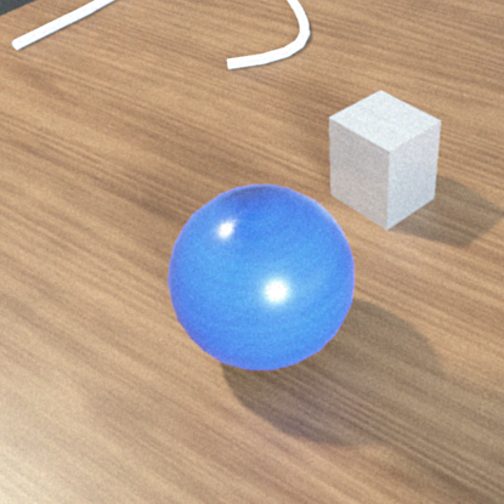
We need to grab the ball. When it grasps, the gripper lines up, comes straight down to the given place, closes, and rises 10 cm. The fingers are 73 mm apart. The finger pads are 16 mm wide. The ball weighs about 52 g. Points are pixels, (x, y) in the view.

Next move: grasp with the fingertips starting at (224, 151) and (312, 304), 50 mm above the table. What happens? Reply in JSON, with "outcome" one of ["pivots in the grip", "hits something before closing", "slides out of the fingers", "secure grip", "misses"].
{"outcome": "slides out of the fingers"}
